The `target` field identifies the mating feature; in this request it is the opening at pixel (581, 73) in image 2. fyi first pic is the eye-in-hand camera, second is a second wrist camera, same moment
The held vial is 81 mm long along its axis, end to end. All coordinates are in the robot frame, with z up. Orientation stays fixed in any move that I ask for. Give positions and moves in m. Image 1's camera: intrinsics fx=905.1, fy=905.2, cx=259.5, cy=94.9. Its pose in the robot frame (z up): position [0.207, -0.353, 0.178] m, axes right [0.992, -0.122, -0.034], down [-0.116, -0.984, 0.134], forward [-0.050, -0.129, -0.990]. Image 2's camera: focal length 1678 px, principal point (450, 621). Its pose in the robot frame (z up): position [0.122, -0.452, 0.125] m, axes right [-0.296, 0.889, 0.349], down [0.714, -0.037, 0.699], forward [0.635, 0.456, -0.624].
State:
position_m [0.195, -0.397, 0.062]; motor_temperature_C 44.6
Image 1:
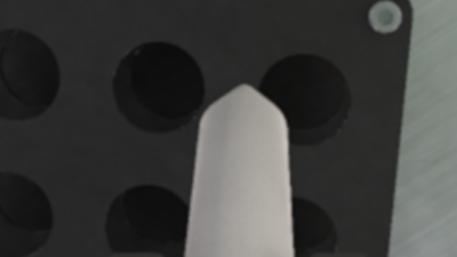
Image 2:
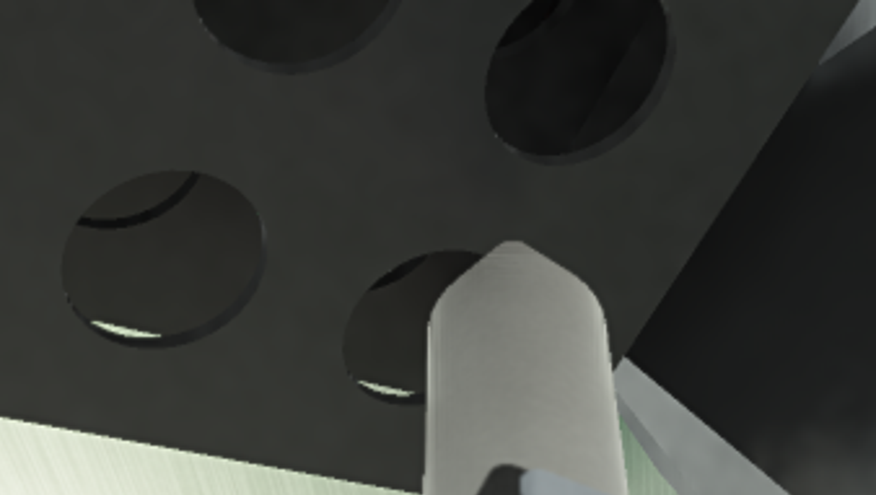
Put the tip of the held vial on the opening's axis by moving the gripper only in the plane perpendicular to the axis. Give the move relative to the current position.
[-0.017, 0.003, 0.000]
